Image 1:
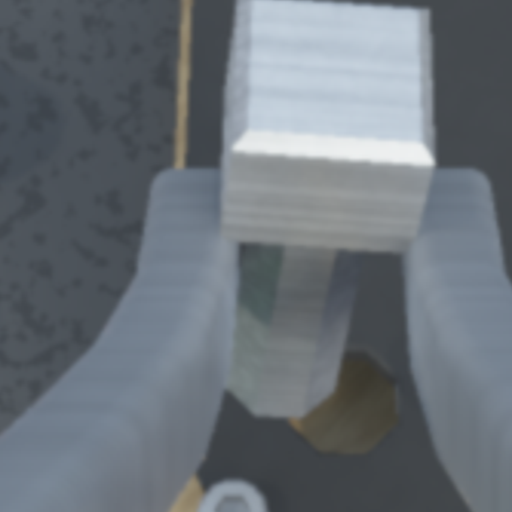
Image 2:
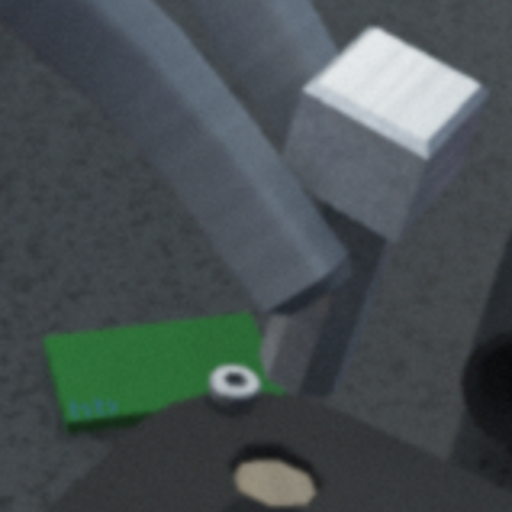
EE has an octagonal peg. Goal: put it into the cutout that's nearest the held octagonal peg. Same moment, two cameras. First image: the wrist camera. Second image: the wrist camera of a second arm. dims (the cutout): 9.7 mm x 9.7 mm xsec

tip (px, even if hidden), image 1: (278,370)
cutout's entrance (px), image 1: (343,399)
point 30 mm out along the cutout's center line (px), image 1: (346,244)
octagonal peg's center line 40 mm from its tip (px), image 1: (333,77)
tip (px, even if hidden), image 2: (301,368)
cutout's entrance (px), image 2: (277,473)
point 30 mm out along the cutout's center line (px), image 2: (326,249)
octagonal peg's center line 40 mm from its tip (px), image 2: (397,90)
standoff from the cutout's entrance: 10.4 mm
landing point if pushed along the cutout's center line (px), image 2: (285,441)
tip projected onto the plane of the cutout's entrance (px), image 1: (280,419)
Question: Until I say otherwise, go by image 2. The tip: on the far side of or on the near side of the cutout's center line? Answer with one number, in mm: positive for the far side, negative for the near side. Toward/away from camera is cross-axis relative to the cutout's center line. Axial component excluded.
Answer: +5.9
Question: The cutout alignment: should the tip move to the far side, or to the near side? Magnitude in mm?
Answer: near side, 5.9 mm
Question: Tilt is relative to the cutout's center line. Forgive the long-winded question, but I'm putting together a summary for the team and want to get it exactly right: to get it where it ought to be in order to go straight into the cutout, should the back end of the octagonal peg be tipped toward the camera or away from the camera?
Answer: Away
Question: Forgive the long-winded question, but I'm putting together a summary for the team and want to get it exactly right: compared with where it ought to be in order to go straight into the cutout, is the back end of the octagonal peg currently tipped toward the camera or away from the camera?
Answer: Toward
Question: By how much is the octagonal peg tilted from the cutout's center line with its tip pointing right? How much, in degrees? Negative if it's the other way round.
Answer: -4.7
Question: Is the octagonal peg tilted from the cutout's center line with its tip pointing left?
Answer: yes
